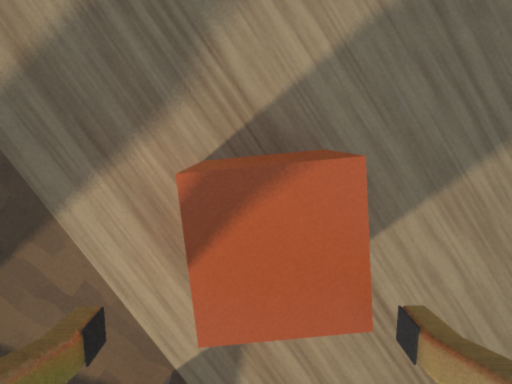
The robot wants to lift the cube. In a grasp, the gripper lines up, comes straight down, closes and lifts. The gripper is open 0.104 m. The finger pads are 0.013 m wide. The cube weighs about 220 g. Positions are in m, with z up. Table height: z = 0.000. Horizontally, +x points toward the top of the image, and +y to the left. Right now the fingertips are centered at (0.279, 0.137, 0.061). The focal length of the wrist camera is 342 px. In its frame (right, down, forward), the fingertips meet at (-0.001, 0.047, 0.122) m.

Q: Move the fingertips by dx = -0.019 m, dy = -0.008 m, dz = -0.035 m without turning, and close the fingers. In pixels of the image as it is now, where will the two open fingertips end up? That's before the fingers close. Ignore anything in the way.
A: (156, 321) and (378, 320)

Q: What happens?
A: The fingers miss it, and close on air.

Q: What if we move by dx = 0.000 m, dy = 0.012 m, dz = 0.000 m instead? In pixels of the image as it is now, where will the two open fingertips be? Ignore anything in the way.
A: (71, 324) and (363, 322)

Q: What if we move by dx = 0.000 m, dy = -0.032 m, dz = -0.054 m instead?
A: (212, 266) and (414, 266)

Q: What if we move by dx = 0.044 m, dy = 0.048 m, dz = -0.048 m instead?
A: (40, 183) and (261, 183)

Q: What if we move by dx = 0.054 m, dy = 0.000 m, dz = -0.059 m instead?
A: (147, 160) and (354, 160)

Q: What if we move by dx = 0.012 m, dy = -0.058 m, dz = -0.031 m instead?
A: (266, 260) and (499, 259)

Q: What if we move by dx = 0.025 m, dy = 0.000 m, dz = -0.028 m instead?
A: (128, 234) and (373, 233)
